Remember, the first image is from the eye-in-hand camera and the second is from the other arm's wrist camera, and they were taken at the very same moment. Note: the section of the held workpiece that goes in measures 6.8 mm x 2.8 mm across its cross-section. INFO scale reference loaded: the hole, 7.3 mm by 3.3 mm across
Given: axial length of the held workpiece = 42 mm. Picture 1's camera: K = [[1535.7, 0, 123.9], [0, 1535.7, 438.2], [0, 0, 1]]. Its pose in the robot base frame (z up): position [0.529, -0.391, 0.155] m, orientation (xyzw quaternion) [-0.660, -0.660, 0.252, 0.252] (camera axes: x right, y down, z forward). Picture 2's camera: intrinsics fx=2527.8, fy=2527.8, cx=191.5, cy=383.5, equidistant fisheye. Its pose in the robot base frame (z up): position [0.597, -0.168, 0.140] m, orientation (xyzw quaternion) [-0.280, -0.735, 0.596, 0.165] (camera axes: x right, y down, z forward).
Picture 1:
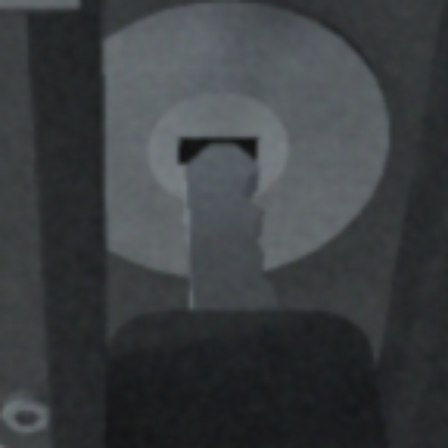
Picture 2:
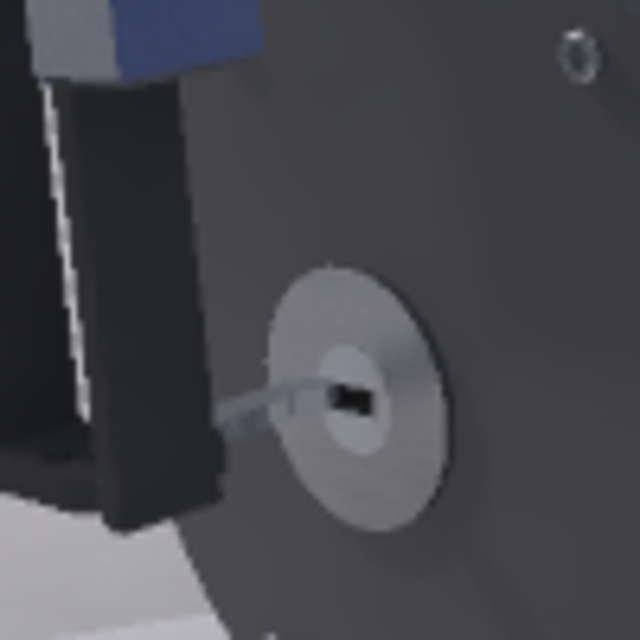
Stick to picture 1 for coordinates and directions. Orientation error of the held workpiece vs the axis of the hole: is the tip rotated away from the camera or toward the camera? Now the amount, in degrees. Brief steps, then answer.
Tip at [221, 156]
30 mm back along its center line: [242, 409]
If it were straight, that would be at [238, 403]
The difference has a component of 6.7 px away from the camera
At about 8.96 px/mm, that's 6.7 / 8.96 = 0.7 mm
Its rear end leans asin(0.7 / 30) = 1° that way, so its tip points toward the camera
=> Toward, 1 degree

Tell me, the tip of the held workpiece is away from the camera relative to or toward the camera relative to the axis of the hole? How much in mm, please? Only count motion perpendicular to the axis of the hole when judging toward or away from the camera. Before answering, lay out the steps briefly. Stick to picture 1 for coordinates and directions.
Picture 1: tip at [221, 156], hole at [217, 150]
Picture 2: tip at [329, 389], hole at [353, 399]
Let g be the gap along the axis, d the offset away from picture 1's camera, and s the offset to the right in picture 1
s ≈ 0.3 mm
In picture 1 it looks 0.6 mm out along the axis: 0.61 g + 0.79 d = 0.6
In picture 2 it looks -1.8 mm across the axis (down is positive): 0.98 d + 0.22 s = -1.8
Solving: g = 3.4 mm, d = -1.9 mm
=> Toward, 1.9 mm

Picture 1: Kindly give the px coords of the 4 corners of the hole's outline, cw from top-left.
[178, 136], [259, 136], [256, 165], [177, 165]

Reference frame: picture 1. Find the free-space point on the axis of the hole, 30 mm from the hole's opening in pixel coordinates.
[233, 388]

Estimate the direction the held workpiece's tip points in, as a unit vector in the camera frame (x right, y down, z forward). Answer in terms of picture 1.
[-0.01, -0.76, 0.65]

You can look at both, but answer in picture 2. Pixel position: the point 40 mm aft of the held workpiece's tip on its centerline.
[42, 481]

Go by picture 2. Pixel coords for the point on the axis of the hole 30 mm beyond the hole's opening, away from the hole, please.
[143, 460]

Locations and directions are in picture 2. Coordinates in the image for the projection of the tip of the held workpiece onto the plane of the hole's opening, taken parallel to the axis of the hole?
[352, 383]

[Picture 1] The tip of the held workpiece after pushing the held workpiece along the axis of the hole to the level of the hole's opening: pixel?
[220, 133]
